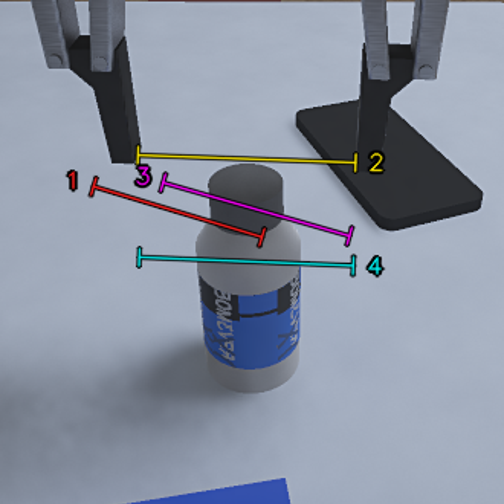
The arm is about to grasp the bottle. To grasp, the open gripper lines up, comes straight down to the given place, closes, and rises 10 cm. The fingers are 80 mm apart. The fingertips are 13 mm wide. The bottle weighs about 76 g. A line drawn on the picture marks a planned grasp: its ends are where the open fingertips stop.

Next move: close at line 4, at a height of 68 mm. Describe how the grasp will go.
It slips out of the fingers as they lift.
